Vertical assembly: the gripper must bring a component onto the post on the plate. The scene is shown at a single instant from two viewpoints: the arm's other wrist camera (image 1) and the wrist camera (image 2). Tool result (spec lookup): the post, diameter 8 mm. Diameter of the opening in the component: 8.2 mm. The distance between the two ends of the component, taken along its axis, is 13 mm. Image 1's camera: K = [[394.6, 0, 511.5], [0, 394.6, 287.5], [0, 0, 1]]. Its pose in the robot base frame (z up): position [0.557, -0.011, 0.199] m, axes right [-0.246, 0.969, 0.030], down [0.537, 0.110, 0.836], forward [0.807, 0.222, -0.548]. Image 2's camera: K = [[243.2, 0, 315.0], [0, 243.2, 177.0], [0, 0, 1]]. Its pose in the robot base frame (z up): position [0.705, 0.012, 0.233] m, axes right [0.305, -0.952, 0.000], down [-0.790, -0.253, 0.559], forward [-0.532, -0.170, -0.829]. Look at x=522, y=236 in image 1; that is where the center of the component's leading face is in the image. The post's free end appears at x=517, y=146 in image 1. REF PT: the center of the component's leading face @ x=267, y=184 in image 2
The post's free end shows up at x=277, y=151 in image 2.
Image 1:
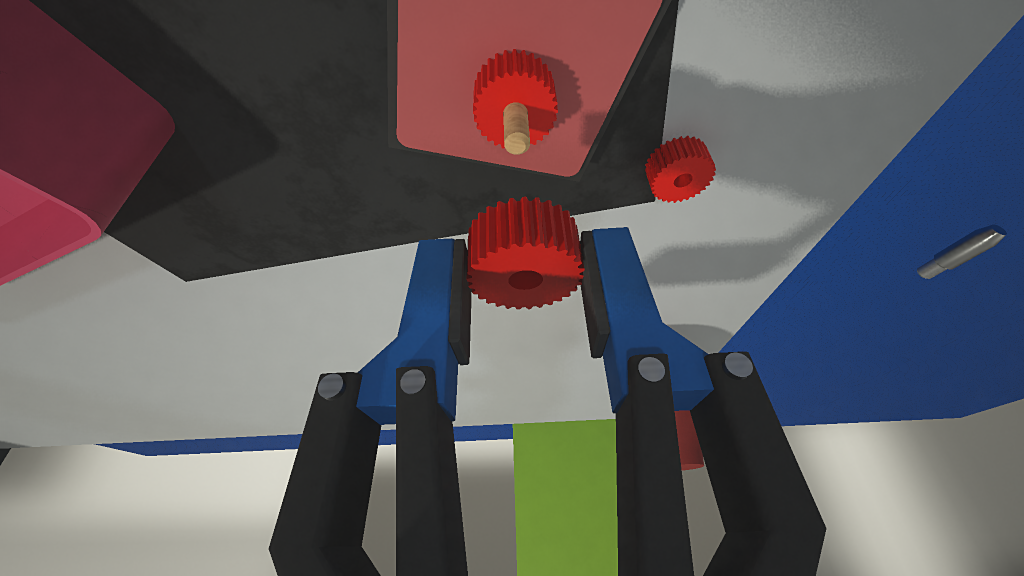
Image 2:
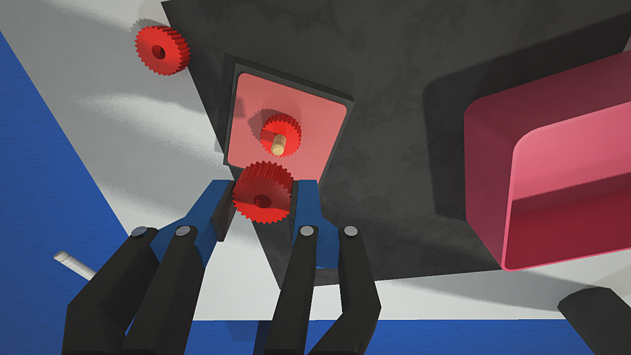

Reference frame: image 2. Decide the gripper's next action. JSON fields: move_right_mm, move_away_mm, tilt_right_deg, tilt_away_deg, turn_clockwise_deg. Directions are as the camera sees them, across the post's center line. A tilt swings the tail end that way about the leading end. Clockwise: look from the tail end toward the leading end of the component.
{"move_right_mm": 0.0, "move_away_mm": 0.0, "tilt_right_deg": 0, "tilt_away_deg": 0, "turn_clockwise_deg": 0}
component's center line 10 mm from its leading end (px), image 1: x=524, y=268
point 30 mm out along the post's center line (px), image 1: x=521, y=219
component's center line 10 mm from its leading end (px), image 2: x=263, y=197
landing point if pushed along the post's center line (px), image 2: x=277, y=151
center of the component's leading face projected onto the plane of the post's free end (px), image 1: x=517, y=146
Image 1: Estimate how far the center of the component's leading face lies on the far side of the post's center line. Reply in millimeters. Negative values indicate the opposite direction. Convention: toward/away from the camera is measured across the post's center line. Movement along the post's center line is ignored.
0.0
